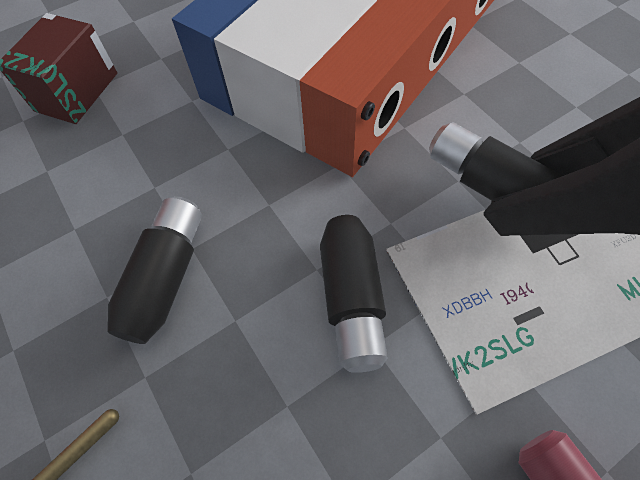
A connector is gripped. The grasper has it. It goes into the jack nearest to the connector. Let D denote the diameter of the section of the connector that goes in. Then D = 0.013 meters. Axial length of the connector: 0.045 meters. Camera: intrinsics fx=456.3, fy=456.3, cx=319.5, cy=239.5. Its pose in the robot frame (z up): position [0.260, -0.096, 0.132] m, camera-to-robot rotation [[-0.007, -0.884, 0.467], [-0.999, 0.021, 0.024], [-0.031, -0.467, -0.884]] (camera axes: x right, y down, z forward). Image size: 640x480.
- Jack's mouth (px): (388, 109)
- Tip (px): (437, 137)
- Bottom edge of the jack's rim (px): (379, 128)
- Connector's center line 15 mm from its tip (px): (478, 161)
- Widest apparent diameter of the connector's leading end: 29 px
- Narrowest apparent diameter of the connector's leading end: 7 px
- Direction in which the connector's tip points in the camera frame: [-0.77, -0.56, 0.32]
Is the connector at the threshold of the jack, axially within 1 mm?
No
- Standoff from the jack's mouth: 19.7 mm
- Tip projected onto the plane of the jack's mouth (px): (384, 112)
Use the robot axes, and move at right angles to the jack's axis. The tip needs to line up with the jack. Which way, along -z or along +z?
-z
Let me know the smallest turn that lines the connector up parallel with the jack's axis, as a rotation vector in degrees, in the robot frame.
[0, 0, 5]
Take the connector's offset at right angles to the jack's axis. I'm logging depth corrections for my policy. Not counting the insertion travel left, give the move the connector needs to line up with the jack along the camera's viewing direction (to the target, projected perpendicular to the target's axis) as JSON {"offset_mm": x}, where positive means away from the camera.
{"offset_mm": 3.1}
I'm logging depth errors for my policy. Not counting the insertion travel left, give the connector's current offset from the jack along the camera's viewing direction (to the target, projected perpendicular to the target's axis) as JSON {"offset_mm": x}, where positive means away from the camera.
{"offset_mm": -3.1}
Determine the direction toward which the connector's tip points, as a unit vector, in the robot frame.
[0.65, 0.76, 0.00]
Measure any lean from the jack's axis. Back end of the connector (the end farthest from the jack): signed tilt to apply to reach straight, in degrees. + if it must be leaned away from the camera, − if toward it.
3°
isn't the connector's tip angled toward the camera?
no
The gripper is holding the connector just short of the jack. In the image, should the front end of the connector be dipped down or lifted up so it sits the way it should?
down
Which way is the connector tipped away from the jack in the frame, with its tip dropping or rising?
rising
